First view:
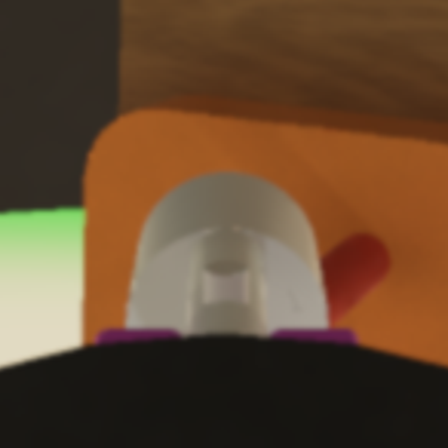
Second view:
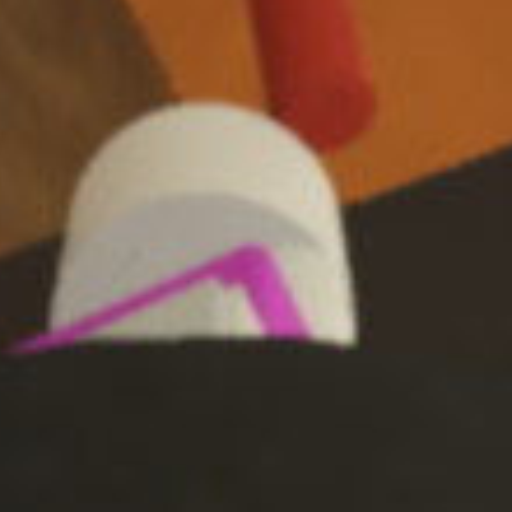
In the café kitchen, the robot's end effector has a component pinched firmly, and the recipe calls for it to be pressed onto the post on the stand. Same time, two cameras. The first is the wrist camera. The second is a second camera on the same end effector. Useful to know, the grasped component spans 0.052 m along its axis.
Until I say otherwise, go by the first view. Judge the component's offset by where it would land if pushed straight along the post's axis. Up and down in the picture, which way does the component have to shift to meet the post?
Down
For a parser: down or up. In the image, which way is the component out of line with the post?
up
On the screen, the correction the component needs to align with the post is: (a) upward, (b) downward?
(b) downward
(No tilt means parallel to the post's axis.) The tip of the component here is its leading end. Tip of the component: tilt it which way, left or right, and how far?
21° to the right
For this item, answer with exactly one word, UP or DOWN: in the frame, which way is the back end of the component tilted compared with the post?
DOWN
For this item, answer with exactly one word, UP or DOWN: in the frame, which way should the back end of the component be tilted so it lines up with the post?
UP
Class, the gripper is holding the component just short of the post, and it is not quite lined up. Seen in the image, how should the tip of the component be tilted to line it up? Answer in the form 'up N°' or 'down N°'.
down 4°
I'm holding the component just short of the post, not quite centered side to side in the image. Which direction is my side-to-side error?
Leftward.
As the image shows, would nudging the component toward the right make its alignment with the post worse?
No
